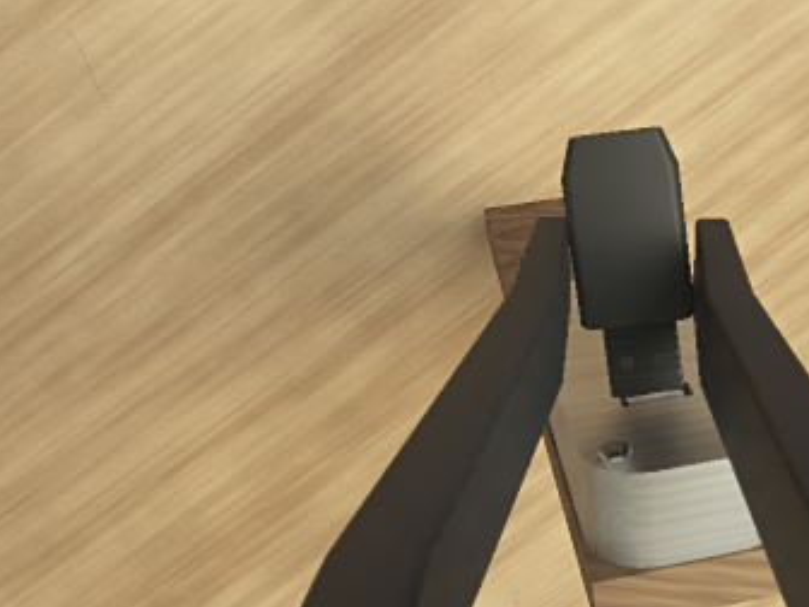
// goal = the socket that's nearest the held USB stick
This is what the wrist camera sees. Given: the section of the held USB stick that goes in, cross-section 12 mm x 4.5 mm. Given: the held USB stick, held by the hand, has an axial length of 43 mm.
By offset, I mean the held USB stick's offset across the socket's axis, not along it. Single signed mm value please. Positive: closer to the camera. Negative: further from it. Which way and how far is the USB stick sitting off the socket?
3
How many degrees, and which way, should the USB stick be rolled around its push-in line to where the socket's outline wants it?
12.7° counterclockwise.
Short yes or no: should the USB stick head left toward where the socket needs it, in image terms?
No
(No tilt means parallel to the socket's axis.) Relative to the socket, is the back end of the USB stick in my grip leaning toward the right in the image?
No
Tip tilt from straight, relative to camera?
13.2° toward the camera.
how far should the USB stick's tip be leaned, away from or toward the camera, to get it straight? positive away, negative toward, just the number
+13.2°
